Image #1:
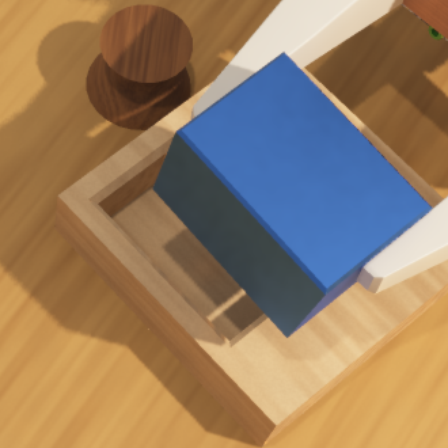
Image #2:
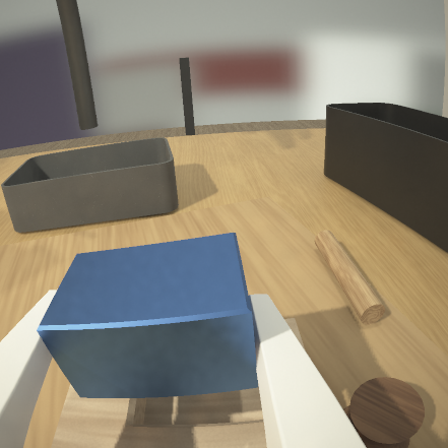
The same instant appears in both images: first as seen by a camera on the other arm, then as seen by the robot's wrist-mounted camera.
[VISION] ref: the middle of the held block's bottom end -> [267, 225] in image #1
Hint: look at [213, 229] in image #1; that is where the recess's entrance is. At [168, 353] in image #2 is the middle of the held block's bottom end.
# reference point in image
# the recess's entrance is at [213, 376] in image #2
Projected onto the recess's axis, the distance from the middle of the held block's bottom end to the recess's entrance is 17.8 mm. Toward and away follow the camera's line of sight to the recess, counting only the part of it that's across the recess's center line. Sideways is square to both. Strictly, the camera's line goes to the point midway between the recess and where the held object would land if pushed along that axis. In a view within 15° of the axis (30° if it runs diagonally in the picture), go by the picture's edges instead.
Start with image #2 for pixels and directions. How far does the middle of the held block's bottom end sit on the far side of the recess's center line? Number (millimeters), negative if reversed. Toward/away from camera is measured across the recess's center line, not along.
-1.1

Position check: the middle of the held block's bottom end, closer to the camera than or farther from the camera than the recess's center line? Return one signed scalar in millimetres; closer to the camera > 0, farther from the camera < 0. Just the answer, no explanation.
+1.1

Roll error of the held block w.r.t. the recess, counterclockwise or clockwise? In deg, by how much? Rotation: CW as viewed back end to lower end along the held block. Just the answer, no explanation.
0°
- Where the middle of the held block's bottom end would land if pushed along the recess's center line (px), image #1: [253, 257]

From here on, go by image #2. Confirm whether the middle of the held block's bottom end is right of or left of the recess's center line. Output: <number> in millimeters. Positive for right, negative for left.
-13.7

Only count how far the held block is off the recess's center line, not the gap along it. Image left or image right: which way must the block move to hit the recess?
Image right
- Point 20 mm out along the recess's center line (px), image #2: [210, 340]
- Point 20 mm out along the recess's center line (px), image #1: [226, 191]
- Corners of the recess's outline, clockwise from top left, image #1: [98, 200], [196, 127], [330, 258], [230, 338]
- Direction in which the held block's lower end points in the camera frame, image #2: [0.17, 0.90, 0.41]
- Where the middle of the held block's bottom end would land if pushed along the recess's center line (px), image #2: [175, 383]
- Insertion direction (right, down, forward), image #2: [0.08, 0.91, 0.41]

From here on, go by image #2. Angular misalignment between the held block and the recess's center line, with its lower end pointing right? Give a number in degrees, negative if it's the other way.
+5

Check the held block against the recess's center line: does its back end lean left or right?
Left
